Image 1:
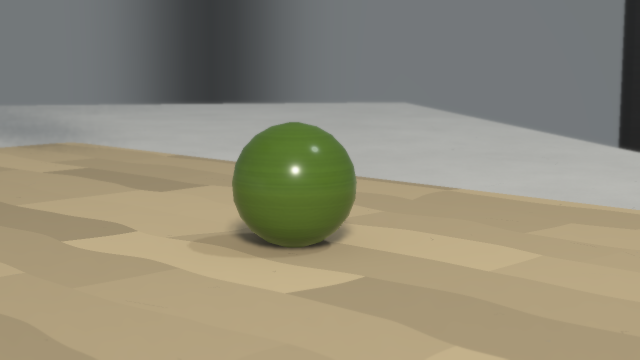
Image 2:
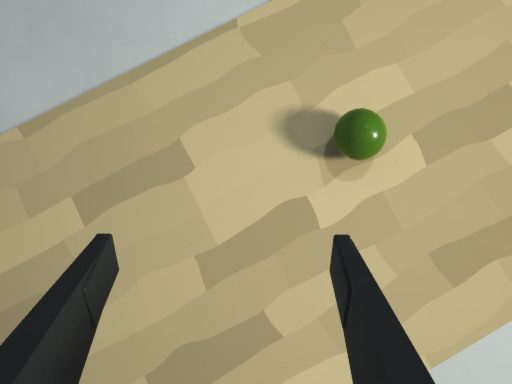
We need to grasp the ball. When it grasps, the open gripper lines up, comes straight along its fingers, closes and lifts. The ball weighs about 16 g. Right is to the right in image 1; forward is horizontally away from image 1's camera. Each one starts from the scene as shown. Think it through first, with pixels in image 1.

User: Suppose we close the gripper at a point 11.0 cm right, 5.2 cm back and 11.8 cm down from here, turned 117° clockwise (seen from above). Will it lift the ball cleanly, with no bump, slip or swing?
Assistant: Open fingertips: (172, 90) and (419, 93)
Their height above the table: 4.6 cm
Way in: clear.
Between the pads: nothing. They close 0.6 cm short of it.
Answer: No.

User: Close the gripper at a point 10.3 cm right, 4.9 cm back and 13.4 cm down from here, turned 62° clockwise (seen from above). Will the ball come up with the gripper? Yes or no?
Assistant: Open fingertips: (171, 153) and (351, 136)
Their height above the table: 3.0 cm
Way in: clear.
The fingers overlap it by 0.4 cm from their tips.
They meet a corner or a slope.
That's too steep for friction to hold.
Answer: No

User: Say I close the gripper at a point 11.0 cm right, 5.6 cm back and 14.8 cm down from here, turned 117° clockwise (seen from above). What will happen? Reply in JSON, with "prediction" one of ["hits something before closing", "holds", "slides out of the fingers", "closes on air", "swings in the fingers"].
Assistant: Open fingertips: (173, 191) and (418, 197)
Their height above the table: 1.5 cm
Way in: clear.
The fingers overlap it by 2.2 cm from their tips.
Width at the pads: 3.6 cm
Once gripped, the pads press on it head-on.
Weight: about 16 g
Center of mass: (294, 184)
The pads can hold that.
Answer: {"prediction": "holds"}
